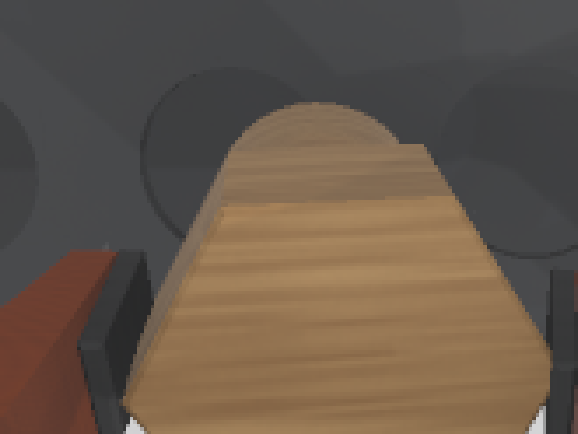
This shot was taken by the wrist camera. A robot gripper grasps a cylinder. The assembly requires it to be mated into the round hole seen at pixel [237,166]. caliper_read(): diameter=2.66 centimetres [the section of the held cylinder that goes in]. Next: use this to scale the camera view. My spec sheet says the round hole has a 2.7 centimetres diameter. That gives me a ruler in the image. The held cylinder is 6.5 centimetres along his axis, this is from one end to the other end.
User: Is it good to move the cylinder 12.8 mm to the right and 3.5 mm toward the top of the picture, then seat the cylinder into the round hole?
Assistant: Not yet. That move goes the wrong way. Tilt the cylinder's tail end 11 deg to the left and 4 deg toward the top of the picture, pivoting on its leading end. Shift the cylinder 12.8 mm to the left and 3.5 mm toward the top of the picture. Then guide it straight in.
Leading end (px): (319, 204)
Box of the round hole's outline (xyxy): [139, 67, 334, 260]
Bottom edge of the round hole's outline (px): (243, 261)
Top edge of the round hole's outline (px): (230, 66)
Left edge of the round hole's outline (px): (139, 166)
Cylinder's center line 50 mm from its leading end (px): (340, 328)
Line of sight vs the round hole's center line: 15 deg
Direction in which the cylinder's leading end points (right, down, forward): [-0.19, -0.34, 0.92]
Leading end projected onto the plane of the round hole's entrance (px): (330, 191)
